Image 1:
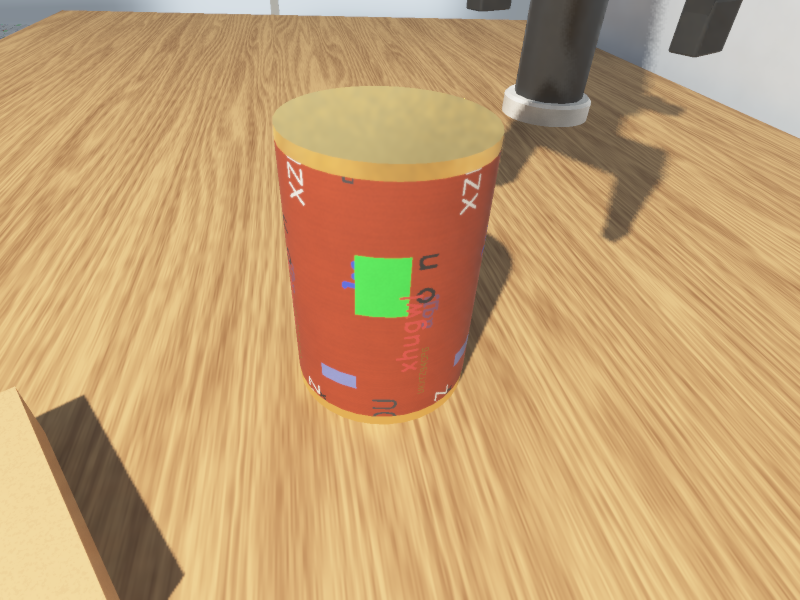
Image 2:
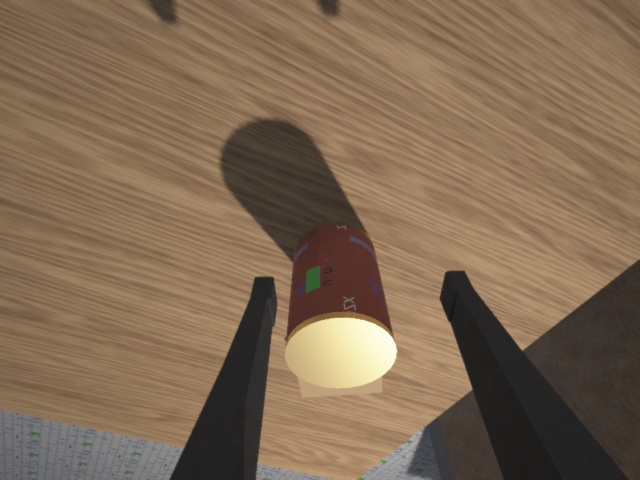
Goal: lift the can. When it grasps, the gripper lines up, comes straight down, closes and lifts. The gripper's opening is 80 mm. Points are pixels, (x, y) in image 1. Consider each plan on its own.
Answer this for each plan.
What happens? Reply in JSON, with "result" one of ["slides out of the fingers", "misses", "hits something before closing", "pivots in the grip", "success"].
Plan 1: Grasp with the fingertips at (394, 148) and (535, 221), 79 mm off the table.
{"result": "slides out of the fingers"}
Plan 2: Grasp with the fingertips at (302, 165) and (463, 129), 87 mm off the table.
{"result": "hits something before closing"}
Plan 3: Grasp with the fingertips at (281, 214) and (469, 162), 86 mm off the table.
{"result": "success"}
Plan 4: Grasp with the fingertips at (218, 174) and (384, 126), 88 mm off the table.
{"result": "slides out of the fingers"}
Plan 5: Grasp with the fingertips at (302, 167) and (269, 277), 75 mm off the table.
{"result": "slides out of the fingers"}
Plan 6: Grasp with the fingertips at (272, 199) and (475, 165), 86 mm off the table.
{"result": "success"}
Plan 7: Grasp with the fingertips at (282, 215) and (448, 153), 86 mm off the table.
{"result": "success"}
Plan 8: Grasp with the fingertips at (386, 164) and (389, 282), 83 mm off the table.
{"result": "hits something before closing"}
